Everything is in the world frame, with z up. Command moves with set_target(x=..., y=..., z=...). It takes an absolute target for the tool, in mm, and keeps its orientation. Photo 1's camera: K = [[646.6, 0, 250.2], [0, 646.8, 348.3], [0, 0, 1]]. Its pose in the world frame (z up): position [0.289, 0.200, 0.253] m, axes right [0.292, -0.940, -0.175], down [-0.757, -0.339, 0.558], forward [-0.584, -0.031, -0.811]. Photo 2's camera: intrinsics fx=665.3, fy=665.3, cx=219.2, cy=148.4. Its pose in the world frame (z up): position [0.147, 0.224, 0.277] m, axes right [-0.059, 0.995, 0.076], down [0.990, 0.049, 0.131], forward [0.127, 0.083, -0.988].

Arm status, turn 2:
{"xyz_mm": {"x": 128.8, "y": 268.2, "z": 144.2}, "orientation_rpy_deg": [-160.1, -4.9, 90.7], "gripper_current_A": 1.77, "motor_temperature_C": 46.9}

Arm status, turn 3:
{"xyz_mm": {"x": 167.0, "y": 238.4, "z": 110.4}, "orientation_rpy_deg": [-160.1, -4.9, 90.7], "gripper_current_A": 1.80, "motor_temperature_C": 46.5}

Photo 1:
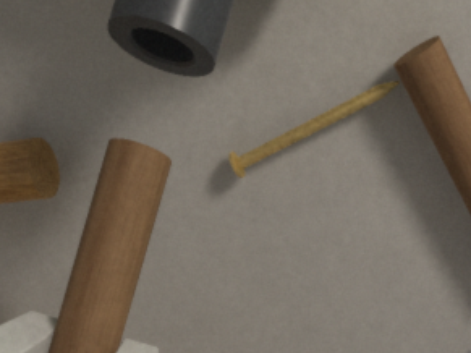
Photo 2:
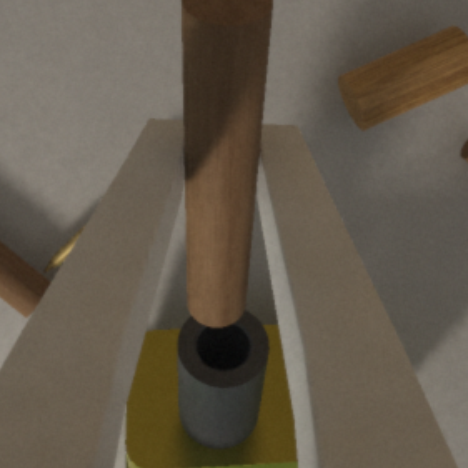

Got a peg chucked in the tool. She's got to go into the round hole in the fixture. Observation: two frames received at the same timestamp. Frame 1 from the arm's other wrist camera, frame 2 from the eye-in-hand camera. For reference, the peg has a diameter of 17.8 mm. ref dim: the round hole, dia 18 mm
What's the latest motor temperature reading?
46.5 C
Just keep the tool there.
set_target(x=167.0, y=238.4, z=110.4)
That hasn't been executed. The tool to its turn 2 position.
set_target(x=128.8, y=268.2, z=144.2)
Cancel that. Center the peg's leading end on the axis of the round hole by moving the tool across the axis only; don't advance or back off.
set_target(x=165.0, y=241.6, z=108.0)
